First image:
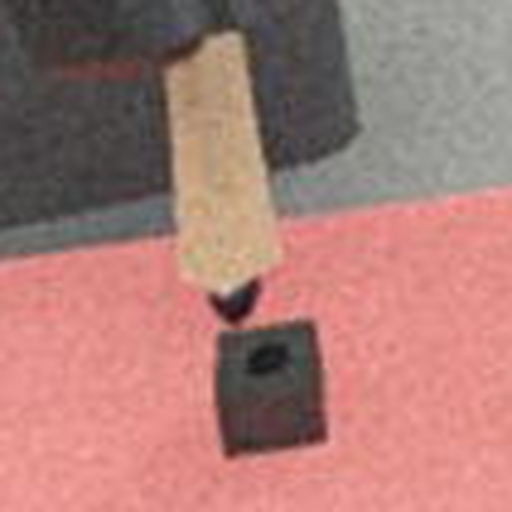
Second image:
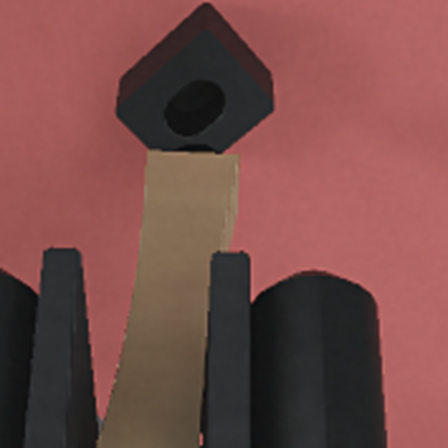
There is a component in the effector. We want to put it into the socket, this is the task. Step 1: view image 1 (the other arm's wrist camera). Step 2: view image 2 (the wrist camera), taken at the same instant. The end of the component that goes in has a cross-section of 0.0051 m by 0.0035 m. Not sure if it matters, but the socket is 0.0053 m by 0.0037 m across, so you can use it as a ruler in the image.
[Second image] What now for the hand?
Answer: Swing the component's tail end 4 degrees right, pivoting on its tip. Turn it 43 degrees counterclockwise, as seen from its tail end. Shift the component 2.2 mm toward the camera. Then guide it straight in.
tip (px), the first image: [238, 318]
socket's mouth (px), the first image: [265, 358]
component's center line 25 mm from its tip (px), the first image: [203, 52]
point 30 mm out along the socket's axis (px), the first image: [209, 48]
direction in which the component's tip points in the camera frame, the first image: [0.06, 0.94, 0.34]
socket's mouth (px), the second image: [194, 109]
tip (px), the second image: [197, 155]
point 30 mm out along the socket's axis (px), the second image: [190, 318]
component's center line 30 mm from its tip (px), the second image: [163, 379]
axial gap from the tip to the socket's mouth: 3.5 mm
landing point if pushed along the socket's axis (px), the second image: [197, 135]
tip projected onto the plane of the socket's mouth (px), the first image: [244, 353]
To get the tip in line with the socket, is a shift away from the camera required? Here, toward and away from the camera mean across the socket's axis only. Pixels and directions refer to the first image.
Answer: no
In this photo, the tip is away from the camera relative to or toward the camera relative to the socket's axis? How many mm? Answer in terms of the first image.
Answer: away, 1.5 mm
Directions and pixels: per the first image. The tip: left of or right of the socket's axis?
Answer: left
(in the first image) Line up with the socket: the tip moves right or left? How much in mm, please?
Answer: right, 1.6 mm
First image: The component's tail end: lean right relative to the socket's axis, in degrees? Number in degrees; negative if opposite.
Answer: 3
